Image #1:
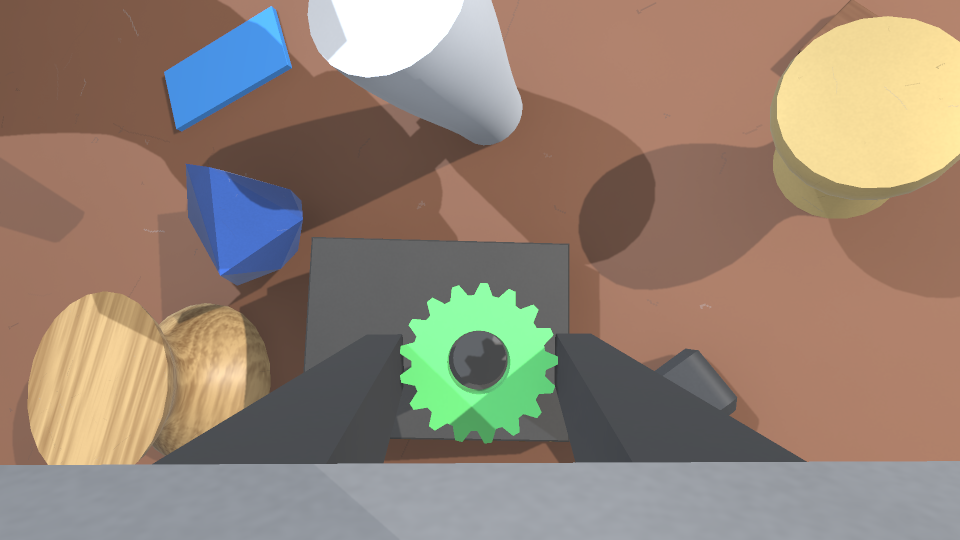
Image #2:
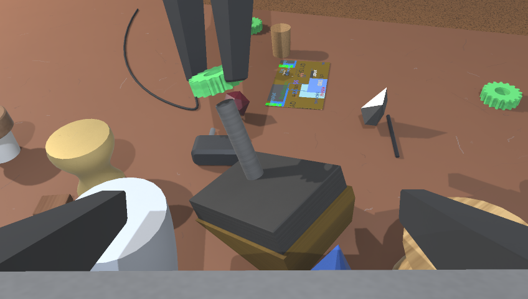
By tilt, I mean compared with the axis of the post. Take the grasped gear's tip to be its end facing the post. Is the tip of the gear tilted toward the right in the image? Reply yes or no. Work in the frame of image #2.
no
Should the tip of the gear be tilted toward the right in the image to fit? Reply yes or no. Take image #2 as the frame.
yes
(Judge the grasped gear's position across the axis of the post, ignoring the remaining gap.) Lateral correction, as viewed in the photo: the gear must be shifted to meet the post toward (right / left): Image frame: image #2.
Left
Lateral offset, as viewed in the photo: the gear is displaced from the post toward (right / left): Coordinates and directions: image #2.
Right
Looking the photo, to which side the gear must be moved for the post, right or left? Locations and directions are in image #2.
Left
